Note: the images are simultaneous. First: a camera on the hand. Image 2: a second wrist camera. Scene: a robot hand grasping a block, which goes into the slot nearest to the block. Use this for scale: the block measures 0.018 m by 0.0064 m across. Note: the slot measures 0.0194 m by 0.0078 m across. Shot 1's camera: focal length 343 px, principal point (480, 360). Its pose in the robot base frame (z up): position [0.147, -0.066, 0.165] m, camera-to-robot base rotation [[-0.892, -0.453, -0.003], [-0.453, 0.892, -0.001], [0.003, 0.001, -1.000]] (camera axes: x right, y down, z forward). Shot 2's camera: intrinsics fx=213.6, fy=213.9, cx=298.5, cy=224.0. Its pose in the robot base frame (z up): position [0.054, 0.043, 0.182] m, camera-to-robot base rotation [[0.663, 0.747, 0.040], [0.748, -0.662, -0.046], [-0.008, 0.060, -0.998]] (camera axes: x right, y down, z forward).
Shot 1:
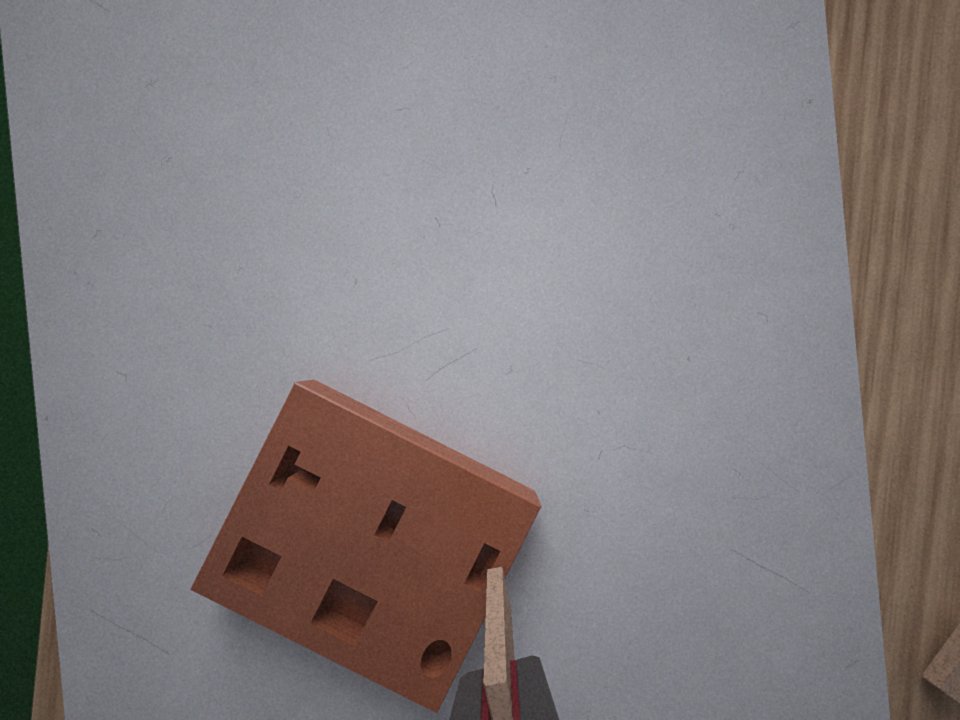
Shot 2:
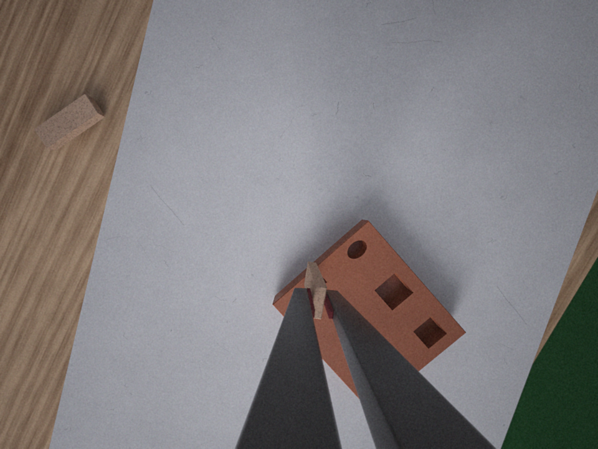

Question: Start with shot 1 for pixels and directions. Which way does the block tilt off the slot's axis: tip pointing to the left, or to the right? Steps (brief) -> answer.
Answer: Tip at (499, 587)
50 mm back along its center line: (501, 706)
If it were straight, that would be at (509, 706)
The difference has a component of 8.0 px to the left
At about 3.56 px/mm, that's 8.0 / 3.56 = 2.2 mm
Its tail end leans asin(2.2 / 50) = 3° that way, so its tip points to the right
So: right

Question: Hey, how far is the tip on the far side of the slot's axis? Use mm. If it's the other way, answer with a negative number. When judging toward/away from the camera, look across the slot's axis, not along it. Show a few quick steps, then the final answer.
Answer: Shot 1: tip at (499, 587), slot at (482, 567)
Shot 2: tip at (310, 273), slot at (314, 286)
Let g be the gap along the axis, d the offset away from shot 1's camera, and s the offset to the right in shot 1
s ≈ 6.7 mm
In shot 1 it looks 7.7 mm out along the axis: 0.52 g + 0.85 d - 0.03 s = 7.7
In shot 2 it looks -10.4 mm out along the axis: 0.34 g - 0.82 d - 0.45 s = -10.4
Solving: g = 0.3 mm, d = 9.1 mm
So: 9.1

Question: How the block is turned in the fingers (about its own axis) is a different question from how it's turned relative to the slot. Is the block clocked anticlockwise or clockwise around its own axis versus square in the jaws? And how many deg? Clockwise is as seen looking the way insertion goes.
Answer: 5° clockwise

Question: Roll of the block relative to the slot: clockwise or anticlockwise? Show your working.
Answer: Across its tip, its midline runs from (493, 589) to (505, 586)
Matched to the slot, that would run from (493, 585) to (504, 590)
So it's rolled about 39° anticlockwise
So: anticlockwise
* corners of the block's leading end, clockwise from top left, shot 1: (488, 569), (501, 567), (509, 606), (497, 608)
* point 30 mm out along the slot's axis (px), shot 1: (483, 620)
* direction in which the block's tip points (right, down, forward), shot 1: [0.04, 0.00, 1.00]
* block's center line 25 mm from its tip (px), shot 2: (313, 284)
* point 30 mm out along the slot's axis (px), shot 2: (317, 302)
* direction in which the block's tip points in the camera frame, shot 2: [-0.03, -0.08, 1.00]
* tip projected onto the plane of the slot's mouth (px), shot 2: (310, 273)
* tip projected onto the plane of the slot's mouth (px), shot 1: (499, 587)
